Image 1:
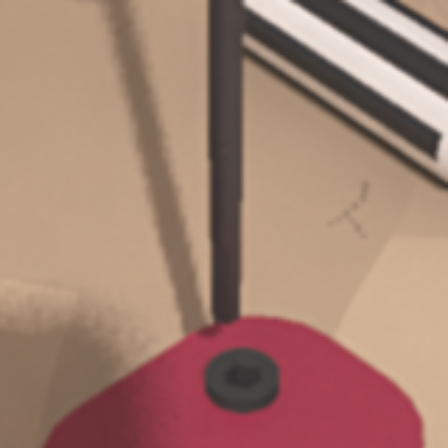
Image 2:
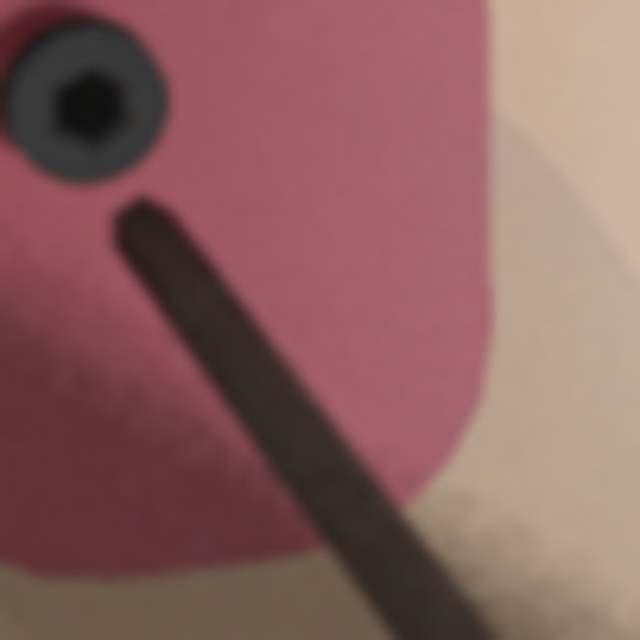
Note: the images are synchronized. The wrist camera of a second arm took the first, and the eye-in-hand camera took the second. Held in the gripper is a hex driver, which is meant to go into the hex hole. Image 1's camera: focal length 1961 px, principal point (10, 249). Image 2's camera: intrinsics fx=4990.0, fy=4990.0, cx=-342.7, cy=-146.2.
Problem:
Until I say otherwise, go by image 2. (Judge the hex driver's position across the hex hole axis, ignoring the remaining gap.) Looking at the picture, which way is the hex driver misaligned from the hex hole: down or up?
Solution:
Down
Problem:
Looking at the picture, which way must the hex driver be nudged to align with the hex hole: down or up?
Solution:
Up
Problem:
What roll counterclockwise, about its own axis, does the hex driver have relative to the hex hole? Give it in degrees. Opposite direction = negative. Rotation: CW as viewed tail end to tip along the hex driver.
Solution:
-1
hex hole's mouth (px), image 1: (242, 373)
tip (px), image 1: (225, 316)
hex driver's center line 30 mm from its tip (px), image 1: (225, 57)
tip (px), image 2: (140, 225)
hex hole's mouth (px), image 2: (89, 108)
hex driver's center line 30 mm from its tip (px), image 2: (352, 513)
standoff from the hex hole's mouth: 9 mm
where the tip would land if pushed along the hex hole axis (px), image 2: (87, 153)
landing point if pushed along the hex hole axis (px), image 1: (225, 383)
